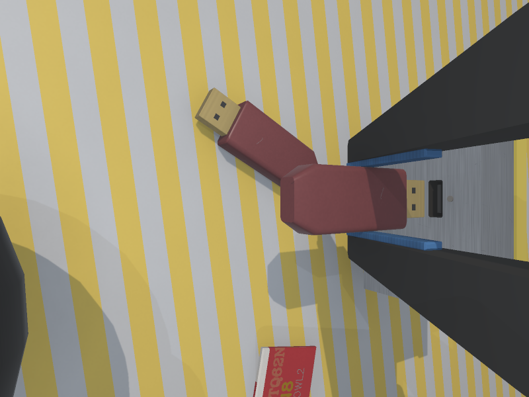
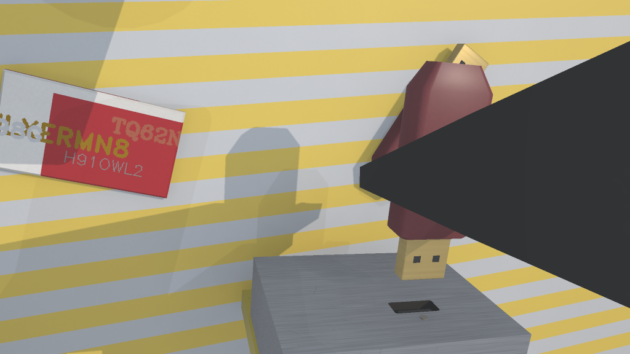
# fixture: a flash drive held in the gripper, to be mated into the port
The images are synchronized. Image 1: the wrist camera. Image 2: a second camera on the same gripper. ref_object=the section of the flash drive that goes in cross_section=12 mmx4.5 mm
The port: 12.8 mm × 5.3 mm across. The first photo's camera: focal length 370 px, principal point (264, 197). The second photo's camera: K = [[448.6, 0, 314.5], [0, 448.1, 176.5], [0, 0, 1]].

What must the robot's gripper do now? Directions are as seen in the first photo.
It's lined up and straight, so slide it straight in.
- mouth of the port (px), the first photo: (435, 198)
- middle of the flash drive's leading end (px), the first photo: (418, 198)
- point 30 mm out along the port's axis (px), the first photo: (373, 198)
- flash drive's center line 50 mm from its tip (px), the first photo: (296, 199)
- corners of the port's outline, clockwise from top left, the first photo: (428, 180), (442, 179), (442, 217), (428, 217)
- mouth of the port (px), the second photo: (413, 306)
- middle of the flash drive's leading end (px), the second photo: (418, 275)
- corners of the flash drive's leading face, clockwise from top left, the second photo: (393, 272), (435, 270), (444, 278), (401, 280)
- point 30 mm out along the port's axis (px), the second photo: (431, 197)
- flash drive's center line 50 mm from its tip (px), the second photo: (451, 76)
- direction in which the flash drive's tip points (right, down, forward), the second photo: [-0.09, 0.96, 0.26]
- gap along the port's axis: 9 mm
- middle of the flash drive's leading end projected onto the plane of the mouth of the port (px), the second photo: (413, 306)
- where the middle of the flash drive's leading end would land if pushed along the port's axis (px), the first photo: (435, 198)
